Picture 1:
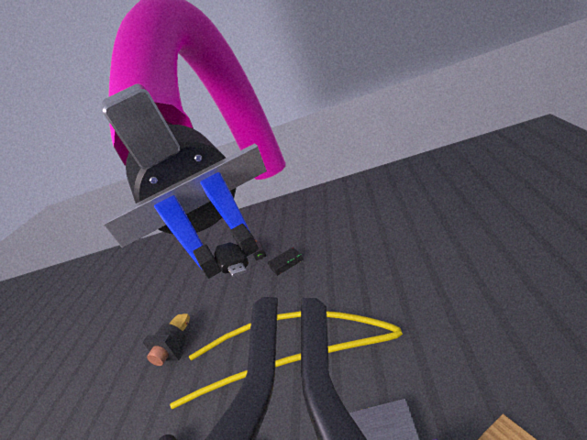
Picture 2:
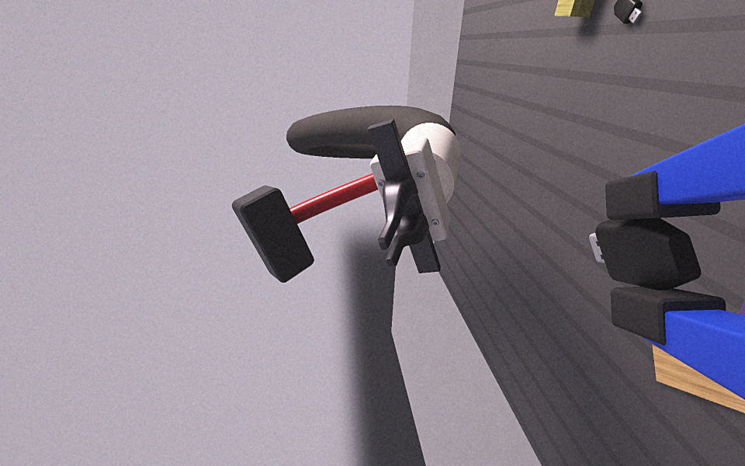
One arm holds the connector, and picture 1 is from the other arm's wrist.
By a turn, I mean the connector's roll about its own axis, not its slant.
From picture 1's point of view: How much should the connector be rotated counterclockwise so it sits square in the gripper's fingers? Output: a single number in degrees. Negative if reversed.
16

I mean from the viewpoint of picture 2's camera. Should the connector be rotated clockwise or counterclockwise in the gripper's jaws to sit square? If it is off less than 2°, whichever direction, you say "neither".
Clockwise

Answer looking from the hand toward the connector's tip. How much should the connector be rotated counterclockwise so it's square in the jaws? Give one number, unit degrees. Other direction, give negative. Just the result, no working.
-16

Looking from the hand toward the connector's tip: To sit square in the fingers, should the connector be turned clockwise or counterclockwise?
Clockwise
